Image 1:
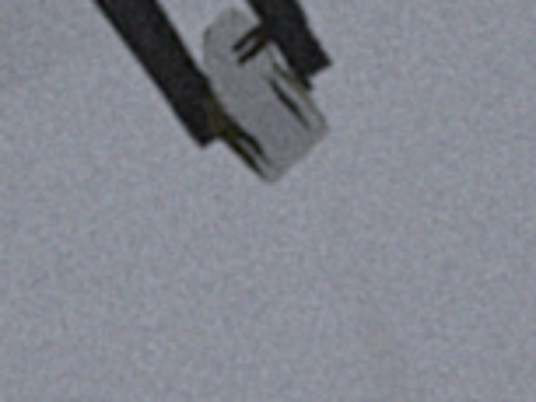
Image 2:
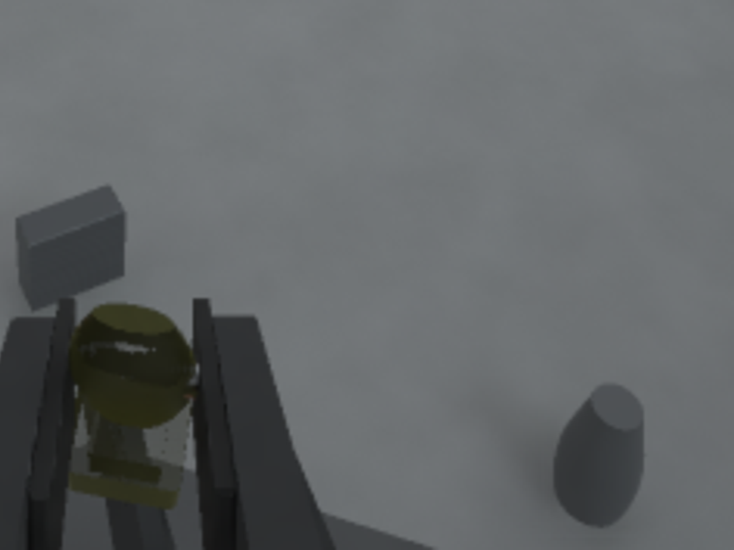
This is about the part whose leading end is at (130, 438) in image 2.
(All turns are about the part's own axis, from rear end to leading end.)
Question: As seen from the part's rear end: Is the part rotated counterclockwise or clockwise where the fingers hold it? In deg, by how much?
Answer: clockwise, 10°
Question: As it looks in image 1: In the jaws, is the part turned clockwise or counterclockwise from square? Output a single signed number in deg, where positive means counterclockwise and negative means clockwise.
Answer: 10
